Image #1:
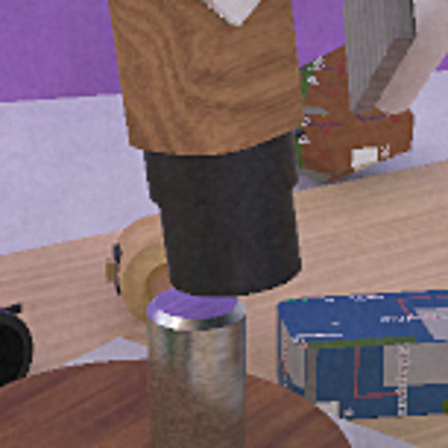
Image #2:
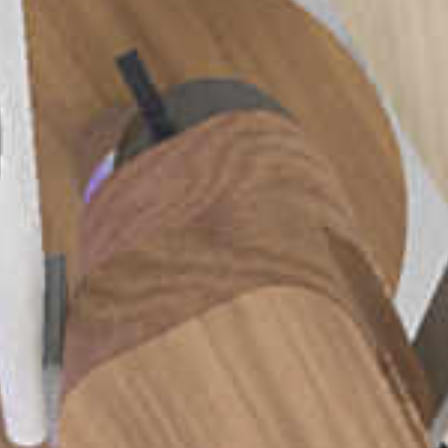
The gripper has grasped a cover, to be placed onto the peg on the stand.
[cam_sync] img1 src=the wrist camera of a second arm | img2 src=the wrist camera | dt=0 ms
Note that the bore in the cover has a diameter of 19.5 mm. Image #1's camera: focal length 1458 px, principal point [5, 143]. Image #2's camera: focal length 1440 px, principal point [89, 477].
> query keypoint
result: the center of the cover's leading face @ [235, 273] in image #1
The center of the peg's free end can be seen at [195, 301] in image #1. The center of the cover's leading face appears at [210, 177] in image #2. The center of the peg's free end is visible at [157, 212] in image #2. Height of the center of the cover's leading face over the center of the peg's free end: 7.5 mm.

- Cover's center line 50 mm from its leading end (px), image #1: [201, 17]
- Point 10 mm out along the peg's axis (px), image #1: [195, 254]
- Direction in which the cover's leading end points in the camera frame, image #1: [0.16, 0.96, 0.24]
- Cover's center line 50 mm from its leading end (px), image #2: [240, 338]
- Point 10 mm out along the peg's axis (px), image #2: [167, 231]
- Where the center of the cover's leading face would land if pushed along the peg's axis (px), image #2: [202, 165]
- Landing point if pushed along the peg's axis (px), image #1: [235, 309]
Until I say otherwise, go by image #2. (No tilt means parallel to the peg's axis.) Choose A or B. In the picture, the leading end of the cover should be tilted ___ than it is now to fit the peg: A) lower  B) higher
A
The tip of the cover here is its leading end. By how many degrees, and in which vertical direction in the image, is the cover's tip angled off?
5° up
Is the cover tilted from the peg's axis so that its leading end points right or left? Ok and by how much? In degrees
Right, 5 degrees
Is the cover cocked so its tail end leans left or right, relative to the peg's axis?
Left
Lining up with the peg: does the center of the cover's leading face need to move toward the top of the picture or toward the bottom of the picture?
Down
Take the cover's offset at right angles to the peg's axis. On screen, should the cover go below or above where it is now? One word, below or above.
below
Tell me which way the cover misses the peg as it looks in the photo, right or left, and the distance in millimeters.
Right, 5.7 millimeters
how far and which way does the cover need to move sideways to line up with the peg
5.7 mm left
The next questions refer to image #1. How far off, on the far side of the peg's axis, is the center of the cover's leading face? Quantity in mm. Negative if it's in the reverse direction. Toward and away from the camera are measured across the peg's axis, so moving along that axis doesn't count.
-3.5
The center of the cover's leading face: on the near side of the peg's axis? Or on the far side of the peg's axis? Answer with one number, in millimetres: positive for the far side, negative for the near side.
-3.5
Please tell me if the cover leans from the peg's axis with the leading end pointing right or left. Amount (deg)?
Right, 7 degrees
